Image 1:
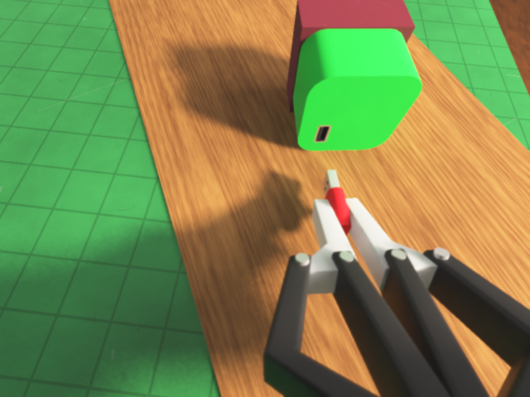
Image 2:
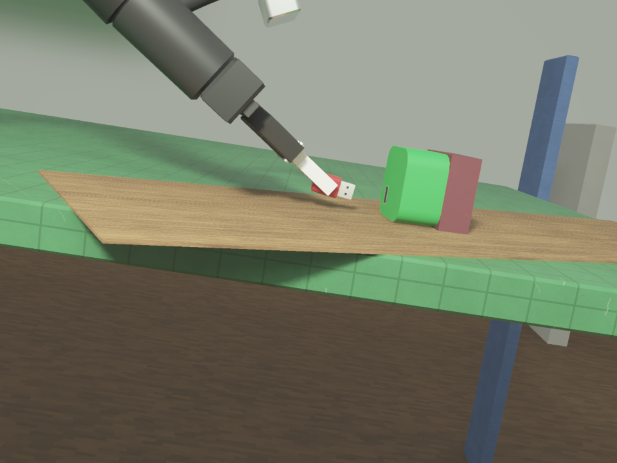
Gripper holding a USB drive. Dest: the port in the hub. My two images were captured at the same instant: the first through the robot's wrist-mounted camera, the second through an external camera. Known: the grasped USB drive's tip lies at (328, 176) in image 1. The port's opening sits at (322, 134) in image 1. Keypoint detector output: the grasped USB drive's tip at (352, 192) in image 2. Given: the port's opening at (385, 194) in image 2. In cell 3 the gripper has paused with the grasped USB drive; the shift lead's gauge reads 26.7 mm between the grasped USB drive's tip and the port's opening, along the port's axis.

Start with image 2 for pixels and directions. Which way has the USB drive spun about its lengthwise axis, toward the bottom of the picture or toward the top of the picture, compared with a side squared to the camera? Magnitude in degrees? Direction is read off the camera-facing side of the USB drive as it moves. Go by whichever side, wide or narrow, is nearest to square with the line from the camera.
Hard to tell from this view: somewhere between 9 degrees up and 21 degrees down. A closer look or another angle would help.

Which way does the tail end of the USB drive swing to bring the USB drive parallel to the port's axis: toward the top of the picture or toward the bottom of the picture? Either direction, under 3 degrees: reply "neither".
Down

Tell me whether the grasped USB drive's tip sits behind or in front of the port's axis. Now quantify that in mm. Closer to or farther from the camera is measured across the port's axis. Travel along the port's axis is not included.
Behind, 0.1 mm
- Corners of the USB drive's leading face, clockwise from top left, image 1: (326, 169), (335, 169), (330, 183), (322, 183)
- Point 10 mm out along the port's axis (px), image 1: (324, 148)
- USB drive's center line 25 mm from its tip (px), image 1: (338, 218)
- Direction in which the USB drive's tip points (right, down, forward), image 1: [-0.05, -0.84, 0.55]
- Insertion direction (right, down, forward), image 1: [-0.05, -0.91, 0.42]
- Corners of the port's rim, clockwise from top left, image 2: (386, 186), (388, 187), (385, 203), (383, 202)
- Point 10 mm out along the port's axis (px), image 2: (373, 193)
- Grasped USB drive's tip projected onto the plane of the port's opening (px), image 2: (385, 196)
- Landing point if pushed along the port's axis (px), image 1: (321, 135)
